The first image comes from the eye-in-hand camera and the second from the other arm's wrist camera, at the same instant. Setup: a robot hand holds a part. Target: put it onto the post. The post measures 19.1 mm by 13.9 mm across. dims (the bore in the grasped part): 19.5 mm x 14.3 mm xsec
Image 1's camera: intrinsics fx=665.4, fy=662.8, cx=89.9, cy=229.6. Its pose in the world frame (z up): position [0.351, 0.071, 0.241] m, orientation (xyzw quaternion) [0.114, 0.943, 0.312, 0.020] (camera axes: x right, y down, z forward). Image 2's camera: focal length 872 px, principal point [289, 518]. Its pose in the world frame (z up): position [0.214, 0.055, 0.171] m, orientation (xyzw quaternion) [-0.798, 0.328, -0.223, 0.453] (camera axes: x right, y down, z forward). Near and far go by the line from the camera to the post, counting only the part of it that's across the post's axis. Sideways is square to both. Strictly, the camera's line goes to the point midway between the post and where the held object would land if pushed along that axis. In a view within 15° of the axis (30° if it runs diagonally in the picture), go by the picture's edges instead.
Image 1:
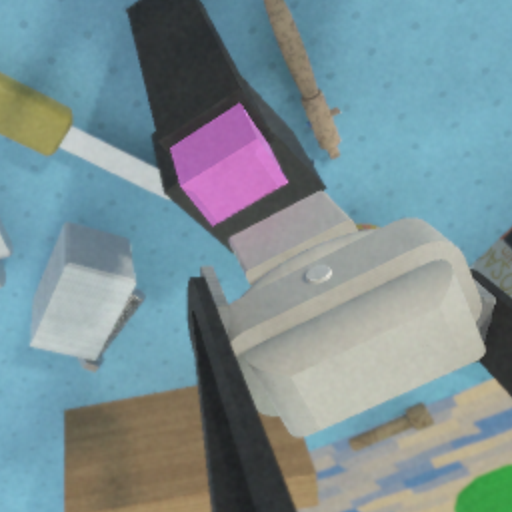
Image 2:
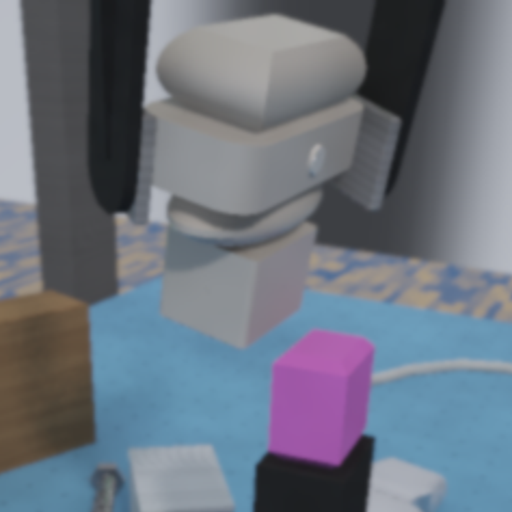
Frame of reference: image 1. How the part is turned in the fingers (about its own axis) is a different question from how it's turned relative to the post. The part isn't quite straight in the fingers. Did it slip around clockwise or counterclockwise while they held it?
It slipped around counterclockwise, 29 degrees.
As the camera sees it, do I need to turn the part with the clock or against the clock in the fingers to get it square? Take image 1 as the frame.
with
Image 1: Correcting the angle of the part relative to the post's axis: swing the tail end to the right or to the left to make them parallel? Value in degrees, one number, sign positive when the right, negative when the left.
-5
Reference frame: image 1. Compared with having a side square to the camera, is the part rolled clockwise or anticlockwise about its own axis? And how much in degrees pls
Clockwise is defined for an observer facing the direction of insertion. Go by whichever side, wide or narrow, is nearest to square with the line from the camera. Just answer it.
6 degrees clockwise
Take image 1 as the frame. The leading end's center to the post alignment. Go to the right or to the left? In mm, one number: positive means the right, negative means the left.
-6.0
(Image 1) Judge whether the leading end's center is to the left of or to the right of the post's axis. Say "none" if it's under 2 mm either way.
Right
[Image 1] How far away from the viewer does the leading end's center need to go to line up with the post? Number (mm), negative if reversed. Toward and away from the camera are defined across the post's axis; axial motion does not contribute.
-17.0
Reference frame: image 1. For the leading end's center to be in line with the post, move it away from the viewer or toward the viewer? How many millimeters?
17.0 mm toward
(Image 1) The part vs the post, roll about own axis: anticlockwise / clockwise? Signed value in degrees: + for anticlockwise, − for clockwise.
-7
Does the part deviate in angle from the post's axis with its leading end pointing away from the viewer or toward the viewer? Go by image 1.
Away
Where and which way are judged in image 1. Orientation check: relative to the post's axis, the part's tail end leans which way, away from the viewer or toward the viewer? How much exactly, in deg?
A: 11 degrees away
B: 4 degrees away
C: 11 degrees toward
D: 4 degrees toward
C
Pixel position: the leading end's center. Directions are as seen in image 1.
[290, 245]
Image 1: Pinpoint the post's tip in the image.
[236, 189]
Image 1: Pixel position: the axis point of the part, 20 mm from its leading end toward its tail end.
[320, 289]
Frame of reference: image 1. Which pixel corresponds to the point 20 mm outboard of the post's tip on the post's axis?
[258, 245]
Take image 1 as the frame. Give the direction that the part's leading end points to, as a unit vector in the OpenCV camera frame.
[-0.03, -0.41, 0.91]
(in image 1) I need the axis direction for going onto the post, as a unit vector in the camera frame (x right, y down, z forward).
[-0.03, -0.59, 0.81]
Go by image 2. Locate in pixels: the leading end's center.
[232, 311]
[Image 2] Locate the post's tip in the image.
[326, 344]
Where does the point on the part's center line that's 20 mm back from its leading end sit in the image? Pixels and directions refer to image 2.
[248, 204]
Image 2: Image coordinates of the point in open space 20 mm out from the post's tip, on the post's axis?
[336, 231]
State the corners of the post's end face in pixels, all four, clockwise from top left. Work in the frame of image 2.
[287, 351], [313, 328], [363, 337], [340, 360]
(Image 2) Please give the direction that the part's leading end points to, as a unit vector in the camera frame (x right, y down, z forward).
[-0.18, 0.76, 0.62]
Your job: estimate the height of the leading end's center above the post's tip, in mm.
4.1
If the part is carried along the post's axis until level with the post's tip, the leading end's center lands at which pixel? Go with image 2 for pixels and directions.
[231, 333]
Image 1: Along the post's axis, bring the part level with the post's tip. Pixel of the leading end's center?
[285, 234]
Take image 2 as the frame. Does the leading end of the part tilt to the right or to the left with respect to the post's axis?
Left
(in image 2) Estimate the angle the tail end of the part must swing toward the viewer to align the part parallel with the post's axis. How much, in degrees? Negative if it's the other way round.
-10
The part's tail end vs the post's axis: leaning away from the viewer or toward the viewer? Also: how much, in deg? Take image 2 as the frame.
10 degrees toward
